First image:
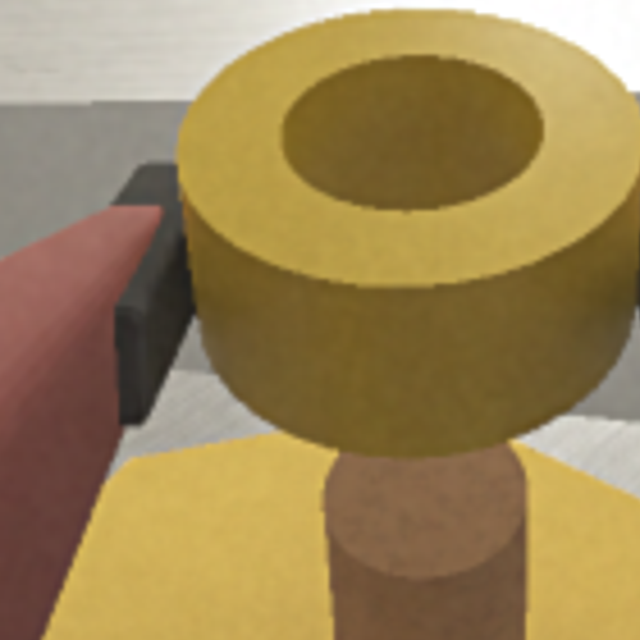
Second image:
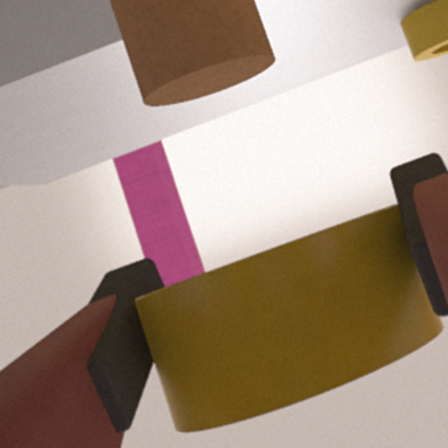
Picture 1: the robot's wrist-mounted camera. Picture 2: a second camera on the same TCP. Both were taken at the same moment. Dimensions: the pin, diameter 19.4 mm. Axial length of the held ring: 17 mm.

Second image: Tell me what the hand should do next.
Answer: It's lined up and straight, so guide it straight on.
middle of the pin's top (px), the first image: [425, 490]
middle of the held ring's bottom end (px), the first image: [418, 290]
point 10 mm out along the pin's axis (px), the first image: [423, 413]
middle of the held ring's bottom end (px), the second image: [268, 250]
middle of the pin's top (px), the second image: [210, 81]
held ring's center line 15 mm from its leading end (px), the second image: [305, 357]
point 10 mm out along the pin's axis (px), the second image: [233, 148]
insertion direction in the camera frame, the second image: [-0.34, -0.93, 0.15]
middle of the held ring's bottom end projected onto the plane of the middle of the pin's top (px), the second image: [210, 81]
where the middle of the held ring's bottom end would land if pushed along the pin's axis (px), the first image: [425, 489]
